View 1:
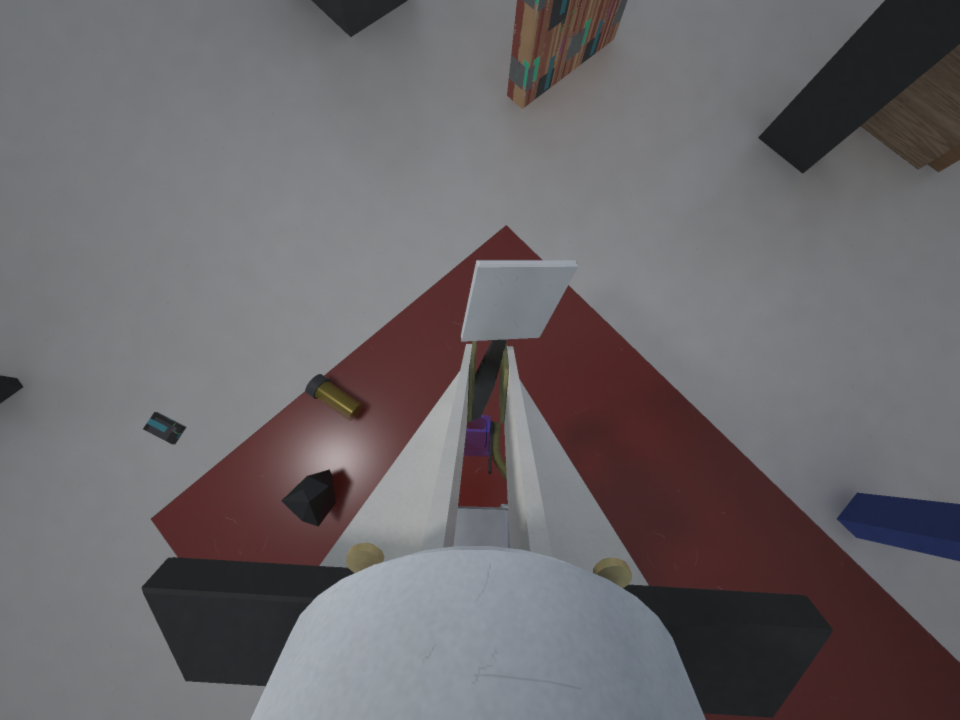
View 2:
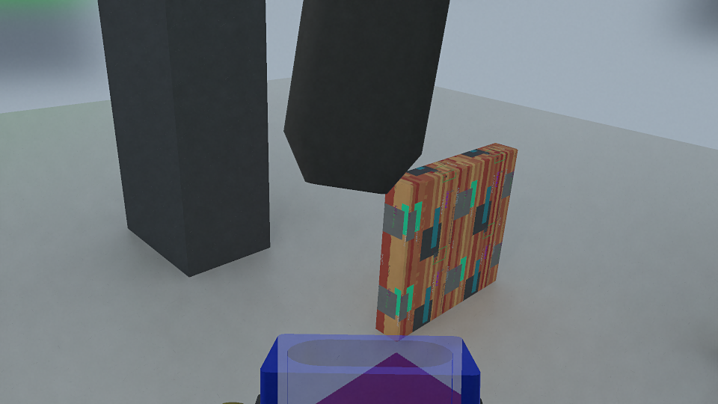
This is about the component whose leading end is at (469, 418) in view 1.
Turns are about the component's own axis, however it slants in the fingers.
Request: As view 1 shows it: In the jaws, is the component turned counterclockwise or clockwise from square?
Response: Counterclockwise

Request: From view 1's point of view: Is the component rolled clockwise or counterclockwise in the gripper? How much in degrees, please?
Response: Counterclockwise, 11.9°
